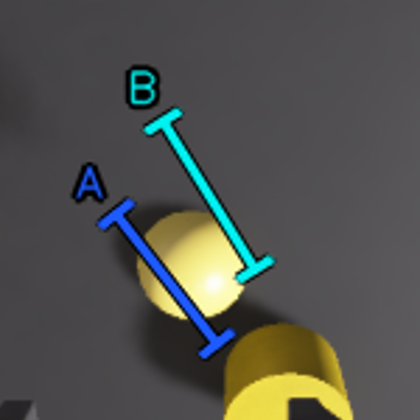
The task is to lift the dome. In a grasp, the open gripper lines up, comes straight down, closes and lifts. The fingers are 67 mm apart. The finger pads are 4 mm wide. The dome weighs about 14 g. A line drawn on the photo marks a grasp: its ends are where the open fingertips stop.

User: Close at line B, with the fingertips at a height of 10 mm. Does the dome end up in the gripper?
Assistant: No.
